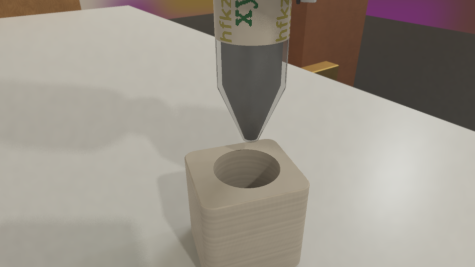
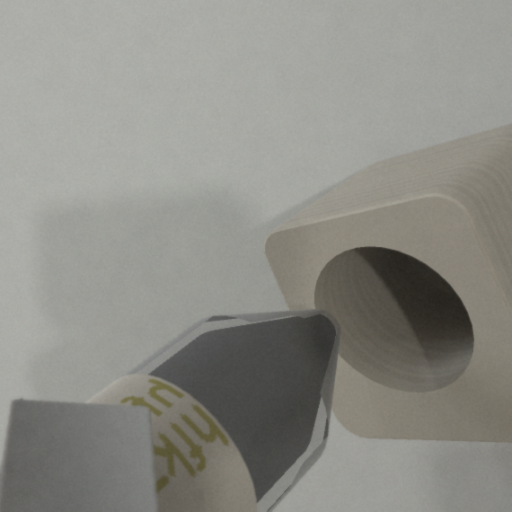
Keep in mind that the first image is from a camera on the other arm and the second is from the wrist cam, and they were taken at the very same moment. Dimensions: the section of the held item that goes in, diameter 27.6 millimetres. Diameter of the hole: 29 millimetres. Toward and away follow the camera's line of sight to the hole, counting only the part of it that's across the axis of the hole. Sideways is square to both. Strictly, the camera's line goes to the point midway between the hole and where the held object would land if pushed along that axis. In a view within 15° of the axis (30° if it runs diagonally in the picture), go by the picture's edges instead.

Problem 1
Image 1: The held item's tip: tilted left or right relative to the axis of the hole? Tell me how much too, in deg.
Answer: 0°
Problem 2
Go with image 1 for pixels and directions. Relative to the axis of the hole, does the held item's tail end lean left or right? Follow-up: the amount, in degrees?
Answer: 0°
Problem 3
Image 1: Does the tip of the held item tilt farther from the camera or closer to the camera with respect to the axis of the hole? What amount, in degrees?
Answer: 0°
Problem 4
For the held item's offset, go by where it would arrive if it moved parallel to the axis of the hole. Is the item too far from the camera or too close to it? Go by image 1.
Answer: Too far from the camera, by 7.5 mm.
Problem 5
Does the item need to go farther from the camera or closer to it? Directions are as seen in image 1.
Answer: Closer to the camera, by 7.5 mm.
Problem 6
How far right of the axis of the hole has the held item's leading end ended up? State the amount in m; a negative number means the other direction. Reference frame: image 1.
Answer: +0.0016
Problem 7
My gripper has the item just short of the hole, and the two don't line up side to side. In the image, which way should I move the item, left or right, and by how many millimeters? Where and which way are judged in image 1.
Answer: Left, 1.6 mm
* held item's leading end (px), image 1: [250, 138]
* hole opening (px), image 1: [246, 167]
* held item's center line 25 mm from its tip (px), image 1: [251, 84]
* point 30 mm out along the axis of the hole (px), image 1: [247, 103]
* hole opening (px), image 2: [388, 320]
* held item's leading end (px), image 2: [322, 326]
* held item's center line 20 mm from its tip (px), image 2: [263, 379]
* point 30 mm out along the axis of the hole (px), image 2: [306, 401]
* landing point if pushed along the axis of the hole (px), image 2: [348, 303]
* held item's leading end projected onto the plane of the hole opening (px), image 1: [250, 157]
